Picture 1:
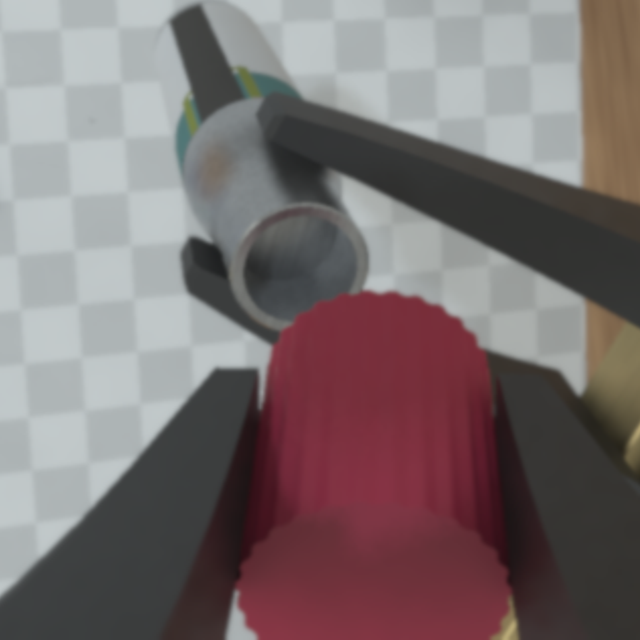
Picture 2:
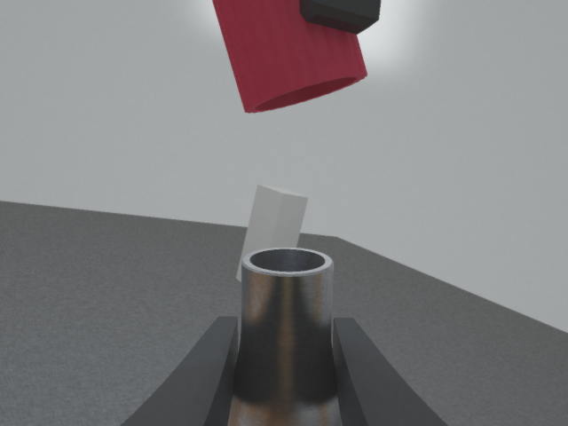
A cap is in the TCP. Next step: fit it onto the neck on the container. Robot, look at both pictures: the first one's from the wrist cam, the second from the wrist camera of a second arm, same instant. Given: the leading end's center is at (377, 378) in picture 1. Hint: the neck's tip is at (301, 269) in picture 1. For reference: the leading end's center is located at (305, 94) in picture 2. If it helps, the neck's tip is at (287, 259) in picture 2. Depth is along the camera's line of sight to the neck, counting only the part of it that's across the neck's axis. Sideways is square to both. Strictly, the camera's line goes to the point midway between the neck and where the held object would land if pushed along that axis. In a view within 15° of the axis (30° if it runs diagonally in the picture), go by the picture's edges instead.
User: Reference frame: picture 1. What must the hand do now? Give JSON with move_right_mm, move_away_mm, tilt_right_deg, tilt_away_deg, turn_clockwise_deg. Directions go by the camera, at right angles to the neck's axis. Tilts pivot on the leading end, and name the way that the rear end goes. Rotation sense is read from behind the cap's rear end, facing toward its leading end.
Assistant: {"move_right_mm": -3.0, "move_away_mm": 0.7, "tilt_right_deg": 17, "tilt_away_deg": -6, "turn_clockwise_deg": 0}
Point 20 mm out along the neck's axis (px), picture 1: (331, 341)
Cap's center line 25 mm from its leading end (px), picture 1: (374, 574)
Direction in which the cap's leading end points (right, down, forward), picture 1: [0.01, -0.51, 0.86]
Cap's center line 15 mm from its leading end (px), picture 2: (282, 13)
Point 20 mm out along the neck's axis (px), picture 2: (289, 159)
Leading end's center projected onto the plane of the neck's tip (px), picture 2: (301, 261)
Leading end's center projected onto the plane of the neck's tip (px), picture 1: (320, 255)
